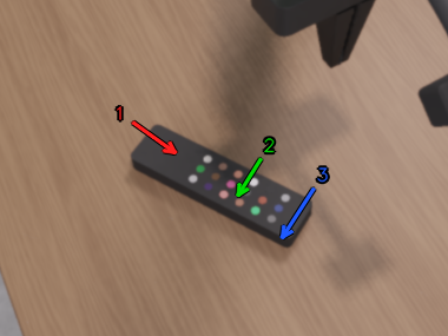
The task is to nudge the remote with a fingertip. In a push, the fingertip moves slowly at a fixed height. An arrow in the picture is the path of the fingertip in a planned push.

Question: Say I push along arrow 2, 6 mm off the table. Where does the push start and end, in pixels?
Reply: From (260, 159) to (238, 194)

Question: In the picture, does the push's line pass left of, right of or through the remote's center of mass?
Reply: Right of it

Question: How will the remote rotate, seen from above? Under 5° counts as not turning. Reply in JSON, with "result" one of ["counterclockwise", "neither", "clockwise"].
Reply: {"result": "clockwise"}
